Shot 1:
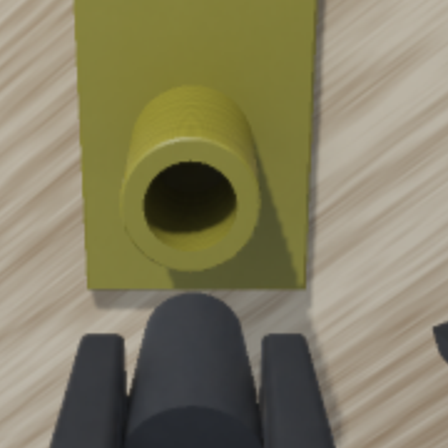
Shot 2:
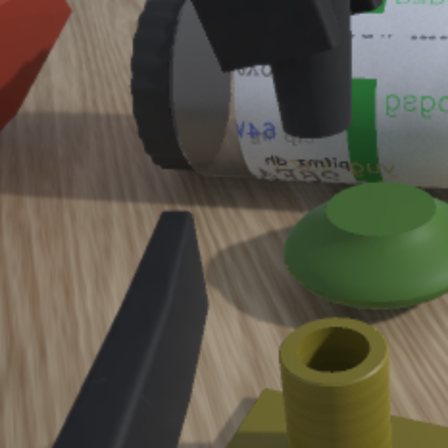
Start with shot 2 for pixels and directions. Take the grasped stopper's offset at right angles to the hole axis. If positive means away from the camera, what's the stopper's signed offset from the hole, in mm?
-0.8 mm
